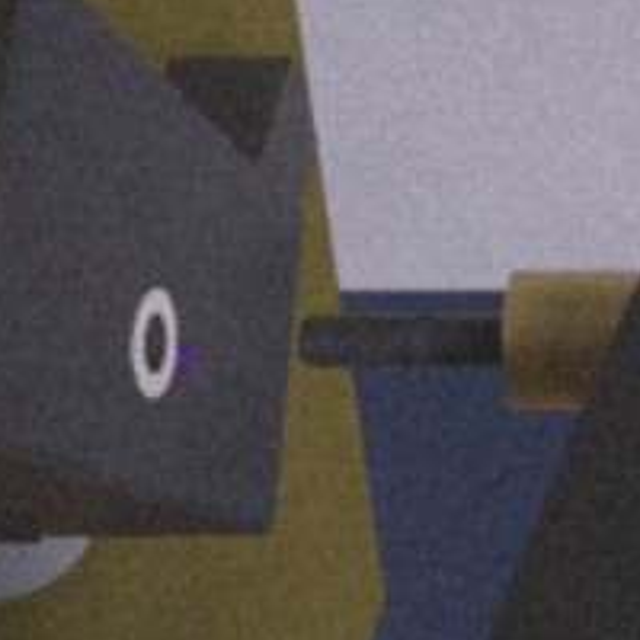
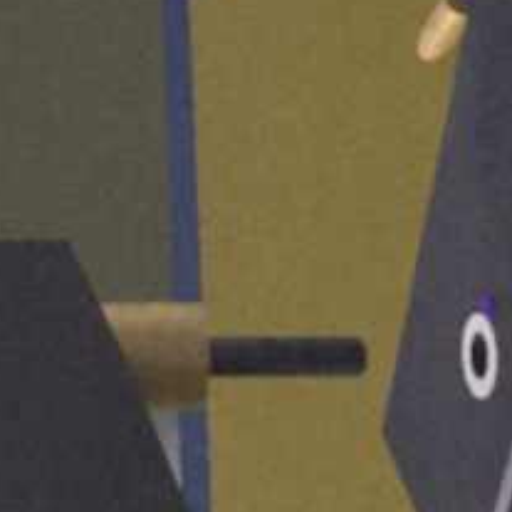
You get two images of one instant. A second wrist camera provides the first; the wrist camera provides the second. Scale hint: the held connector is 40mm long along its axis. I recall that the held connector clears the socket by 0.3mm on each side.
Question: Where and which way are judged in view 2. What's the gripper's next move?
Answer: It's lined up and straight, so slide it straight in.

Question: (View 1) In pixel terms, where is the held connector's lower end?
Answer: [302, 340]

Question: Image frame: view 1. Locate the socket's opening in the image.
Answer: [155, 343]

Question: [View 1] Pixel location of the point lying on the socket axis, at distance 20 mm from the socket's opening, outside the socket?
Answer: [456, 343]

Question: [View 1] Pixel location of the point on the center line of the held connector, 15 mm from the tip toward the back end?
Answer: [529, 340]

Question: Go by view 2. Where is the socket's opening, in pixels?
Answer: [479, 355]

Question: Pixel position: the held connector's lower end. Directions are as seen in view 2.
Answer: [363, 357]

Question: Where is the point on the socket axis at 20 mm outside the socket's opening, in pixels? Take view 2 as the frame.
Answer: [245, 355]

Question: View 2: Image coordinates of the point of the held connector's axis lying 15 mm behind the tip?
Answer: [188, 356]

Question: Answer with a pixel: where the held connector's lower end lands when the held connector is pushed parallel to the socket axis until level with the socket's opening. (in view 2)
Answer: [478, 357]

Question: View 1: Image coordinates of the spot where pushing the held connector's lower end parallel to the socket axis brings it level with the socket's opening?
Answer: [153, 340]
